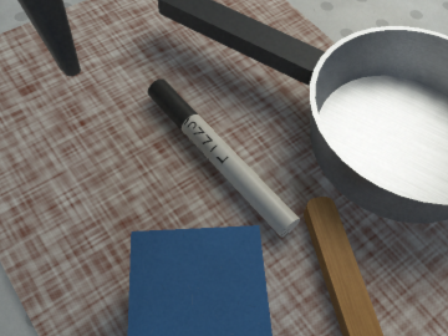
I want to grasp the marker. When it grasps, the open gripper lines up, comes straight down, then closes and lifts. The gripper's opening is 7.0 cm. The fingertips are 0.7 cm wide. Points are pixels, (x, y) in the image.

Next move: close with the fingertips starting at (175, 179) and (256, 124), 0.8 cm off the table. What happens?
It's held firmly, and lifts cleanly.
